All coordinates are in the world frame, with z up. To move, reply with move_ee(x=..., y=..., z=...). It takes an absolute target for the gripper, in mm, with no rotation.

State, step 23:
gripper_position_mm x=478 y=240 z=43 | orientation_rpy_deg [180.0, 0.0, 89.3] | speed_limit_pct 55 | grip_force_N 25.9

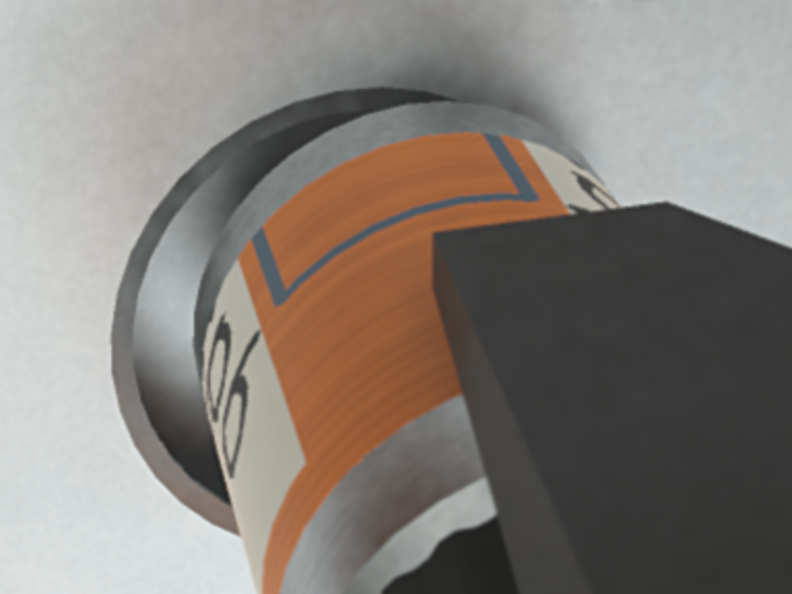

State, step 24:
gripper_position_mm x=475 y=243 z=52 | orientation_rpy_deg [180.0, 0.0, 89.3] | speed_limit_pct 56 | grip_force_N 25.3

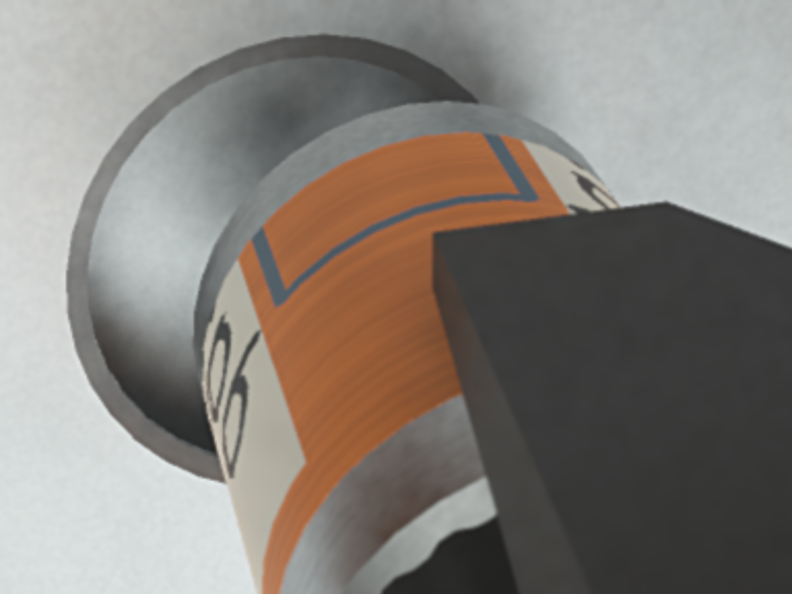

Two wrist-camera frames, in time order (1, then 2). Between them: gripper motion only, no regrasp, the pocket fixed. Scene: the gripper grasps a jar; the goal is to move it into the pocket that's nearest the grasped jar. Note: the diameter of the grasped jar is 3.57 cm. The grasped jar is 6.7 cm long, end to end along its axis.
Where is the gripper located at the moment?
x=475 y=243 z=52

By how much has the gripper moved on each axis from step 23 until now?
x=-3 y=3 z=9
